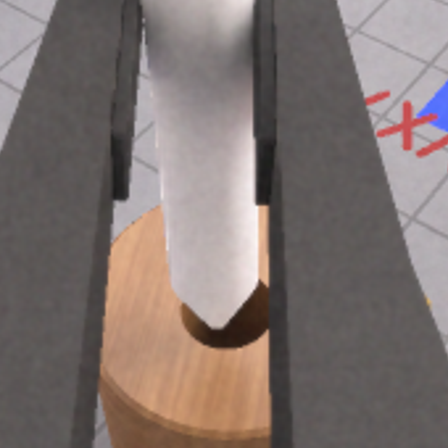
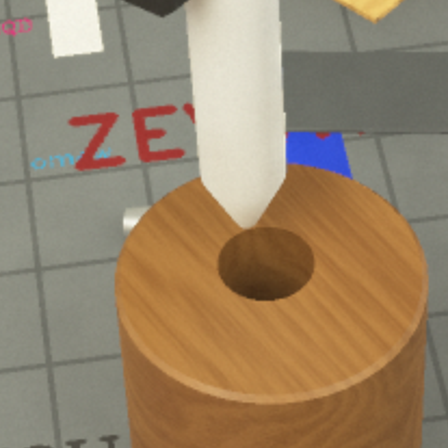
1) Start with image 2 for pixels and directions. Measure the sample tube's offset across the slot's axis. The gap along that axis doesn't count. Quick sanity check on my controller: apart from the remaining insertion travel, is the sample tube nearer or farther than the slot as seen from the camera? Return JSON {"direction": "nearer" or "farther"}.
{"direction": "farther"}
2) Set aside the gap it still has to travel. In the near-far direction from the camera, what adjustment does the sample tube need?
Move it nearer the camera.
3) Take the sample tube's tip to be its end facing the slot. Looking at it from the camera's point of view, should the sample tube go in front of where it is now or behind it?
front
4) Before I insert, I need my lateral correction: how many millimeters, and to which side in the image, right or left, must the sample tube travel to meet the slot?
2.6 mm, right
